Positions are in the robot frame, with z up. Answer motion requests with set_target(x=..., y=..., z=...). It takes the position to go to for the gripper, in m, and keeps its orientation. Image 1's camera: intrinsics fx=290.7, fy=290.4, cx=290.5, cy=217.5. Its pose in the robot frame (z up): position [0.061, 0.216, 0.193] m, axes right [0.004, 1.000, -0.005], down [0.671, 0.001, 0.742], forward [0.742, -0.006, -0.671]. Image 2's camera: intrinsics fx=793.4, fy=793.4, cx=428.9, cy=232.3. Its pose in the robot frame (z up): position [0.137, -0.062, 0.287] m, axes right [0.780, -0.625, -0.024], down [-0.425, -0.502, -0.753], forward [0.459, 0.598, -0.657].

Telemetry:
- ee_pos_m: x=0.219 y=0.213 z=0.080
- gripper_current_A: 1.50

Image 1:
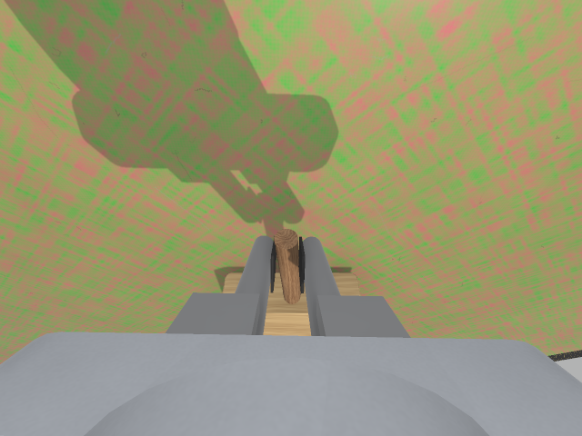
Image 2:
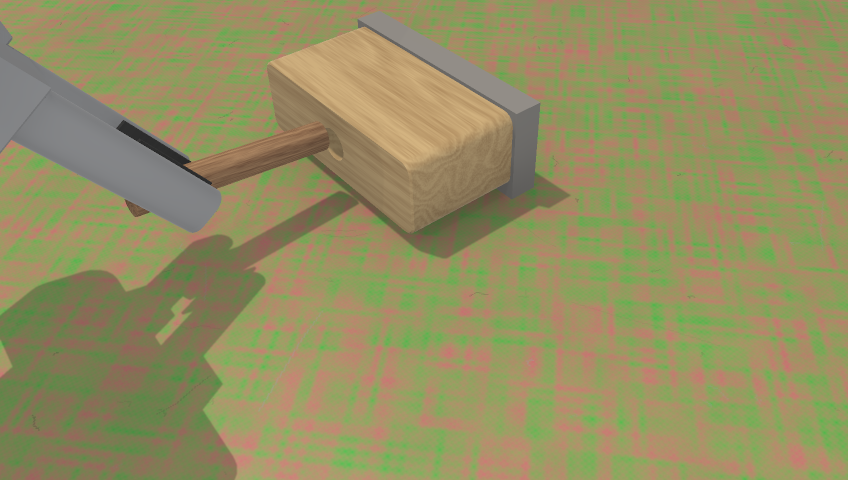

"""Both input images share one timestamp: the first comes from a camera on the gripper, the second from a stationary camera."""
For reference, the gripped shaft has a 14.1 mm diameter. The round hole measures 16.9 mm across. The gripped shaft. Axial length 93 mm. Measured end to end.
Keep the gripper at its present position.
set_target(x=0.219, y=0.213, z=0.080)

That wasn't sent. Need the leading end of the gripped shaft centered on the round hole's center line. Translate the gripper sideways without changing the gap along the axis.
set_target(x=0.219, y=0.213, z=0.072)

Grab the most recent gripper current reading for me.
1.50 A
